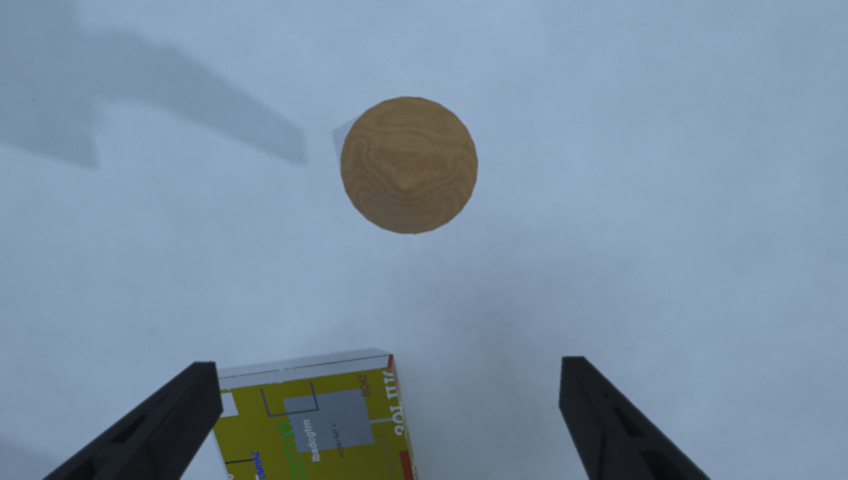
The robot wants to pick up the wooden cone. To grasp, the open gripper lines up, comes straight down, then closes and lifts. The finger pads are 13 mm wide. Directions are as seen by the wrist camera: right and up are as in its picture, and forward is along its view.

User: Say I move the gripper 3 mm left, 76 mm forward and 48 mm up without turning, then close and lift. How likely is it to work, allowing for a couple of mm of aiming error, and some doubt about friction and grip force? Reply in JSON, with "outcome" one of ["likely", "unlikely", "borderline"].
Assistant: {"outcome": "borderline"}
